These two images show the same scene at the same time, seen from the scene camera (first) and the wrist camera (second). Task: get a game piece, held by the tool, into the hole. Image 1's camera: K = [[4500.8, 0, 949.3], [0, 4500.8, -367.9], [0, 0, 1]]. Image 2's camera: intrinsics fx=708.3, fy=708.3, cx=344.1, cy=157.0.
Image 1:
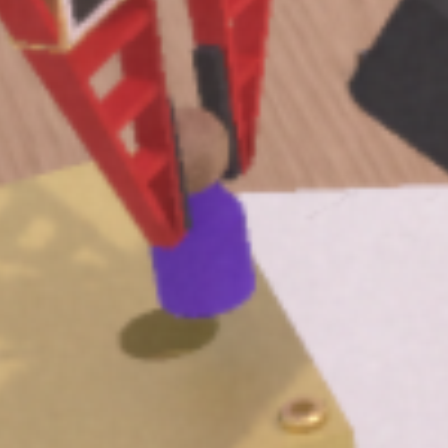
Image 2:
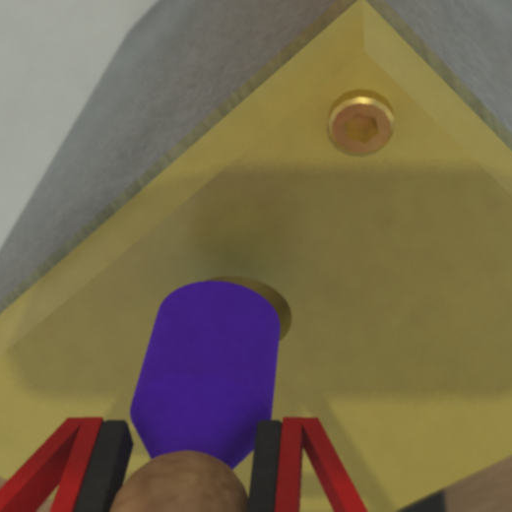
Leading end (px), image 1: [207, 293]
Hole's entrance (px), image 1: [168, 332]
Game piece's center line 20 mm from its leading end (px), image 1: [188, 173]
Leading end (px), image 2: [219, 321]
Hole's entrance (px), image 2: [235, 316]
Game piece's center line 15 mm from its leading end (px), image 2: [197, 437]
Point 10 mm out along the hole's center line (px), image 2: [225, 380]
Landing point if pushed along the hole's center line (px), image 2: [228, 274]
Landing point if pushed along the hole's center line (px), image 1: [214, 338]

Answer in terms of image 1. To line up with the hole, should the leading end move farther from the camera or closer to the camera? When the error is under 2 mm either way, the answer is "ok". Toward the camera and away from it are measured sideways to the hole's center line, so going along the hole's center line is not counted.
Farther

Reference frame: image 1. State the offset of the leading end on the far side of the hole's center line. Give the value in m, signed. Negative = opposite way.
-0.0039

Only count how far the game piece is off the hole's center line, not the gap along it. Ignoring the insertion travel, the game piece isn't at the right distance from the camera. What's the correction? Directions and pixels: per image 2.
Move it farther from the camera.

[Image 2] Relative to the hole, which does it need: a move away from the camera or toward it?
away

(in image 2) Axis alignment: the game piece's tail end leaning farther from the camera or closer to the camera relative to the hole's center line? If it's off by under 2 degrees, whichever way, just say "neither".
neither

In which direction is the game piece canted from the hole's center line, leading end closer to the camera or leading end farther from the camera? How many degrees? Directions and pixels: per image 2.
0 degrees
